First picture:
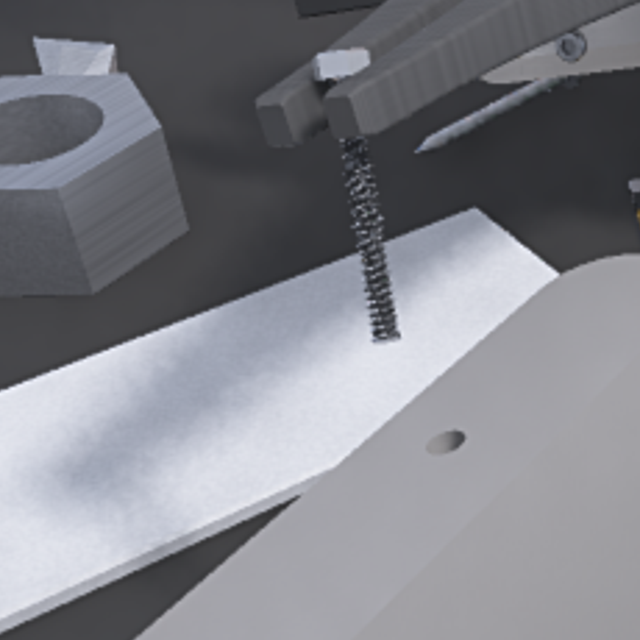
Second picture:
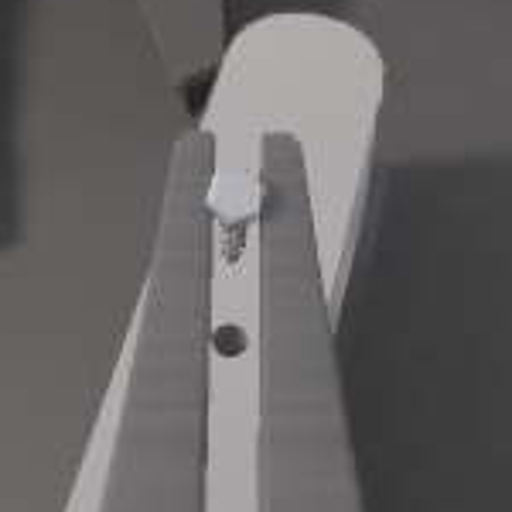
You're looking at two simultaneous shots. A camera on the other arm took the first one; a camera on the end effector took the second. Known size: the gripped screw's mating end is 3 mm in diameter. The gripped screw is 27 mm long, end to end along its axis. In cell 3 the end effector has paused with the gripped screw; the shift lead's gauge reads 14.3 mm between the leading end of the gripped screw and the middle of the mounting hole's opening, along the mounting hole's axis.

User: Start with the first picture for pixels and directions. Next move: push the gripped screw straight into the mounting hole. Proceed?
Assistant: Not yet. Tilt the gripped screw's tail end 11 degrees left and 18 degrees toward the camera, pivoting on its tip. Shift the gripped screw 2 mm right and 3 mm away from the camera. Then push it straight in.
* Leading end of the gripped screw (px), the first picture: (387, 341)
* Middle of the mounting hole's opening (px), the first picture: (445, 442)
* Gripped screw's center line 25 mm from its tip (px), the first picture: (343, 74)
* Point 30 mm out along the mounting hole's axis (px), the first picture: (346, 177)
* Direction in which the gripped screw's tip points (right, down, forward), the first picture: [0.13, 0.97, 0.22]
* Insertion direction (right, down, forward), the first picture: [0.24, 0.81, 0.53]
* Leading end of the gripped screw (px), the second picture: (230, 251)
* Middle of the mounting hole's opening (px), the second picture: (230, 340)
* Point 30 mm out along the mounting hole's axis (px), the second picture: (231, 193)
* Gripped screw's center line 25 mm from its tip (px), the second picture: (235, 199)
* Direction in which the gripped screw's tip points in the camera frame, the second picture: [-0.03, 0.29, 0.96]
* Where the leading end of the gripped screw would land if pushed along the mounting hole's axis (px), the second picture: (229, 315)
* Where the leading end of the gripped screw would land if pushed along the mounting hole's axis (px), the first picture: (433, 460)
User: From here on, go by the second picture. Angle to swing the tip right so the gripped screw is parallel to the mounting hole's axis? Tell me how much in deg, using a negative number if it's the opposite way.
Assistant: 1
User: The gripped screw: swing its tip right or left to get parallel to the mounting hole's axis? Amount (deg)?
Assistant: Right, 1 degree
